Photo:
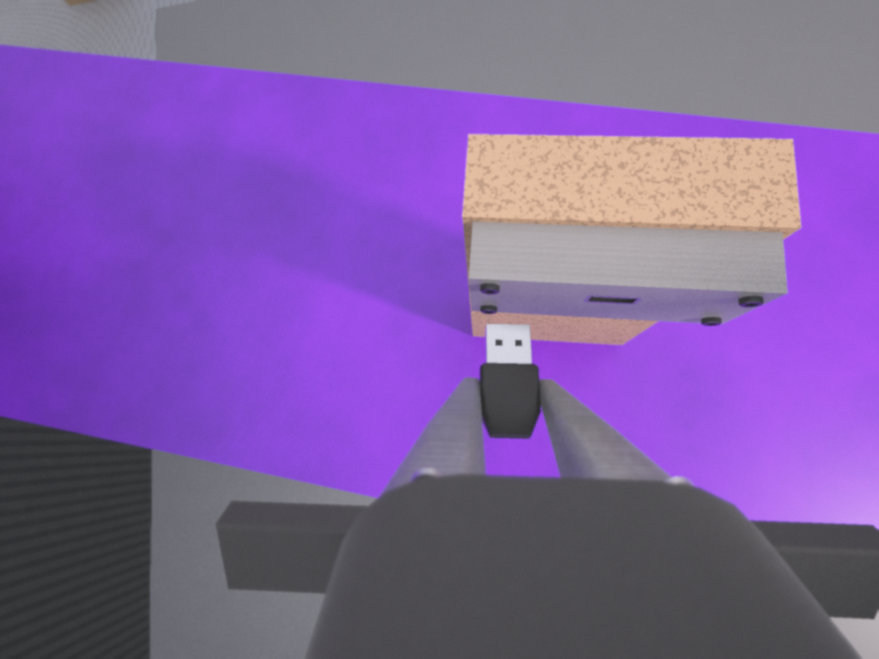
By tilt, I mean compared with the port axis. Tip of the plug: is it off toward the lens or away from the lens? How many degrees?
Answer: Away from the lens, 11°
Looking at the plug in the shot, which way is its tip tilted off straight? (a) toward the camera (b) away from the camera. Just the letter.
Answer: b
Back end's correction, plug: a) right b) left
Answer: b
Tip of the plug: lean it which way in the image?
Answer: Right
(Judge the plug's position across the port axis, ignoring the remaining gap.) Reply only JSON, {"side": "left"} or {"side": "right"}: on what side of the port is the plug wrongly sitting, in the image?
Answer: {"side": "left"}
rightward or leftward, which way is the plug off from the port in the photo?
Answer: leftward
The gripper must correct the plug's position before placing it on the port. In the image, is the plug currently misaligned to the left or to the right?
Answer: To the left
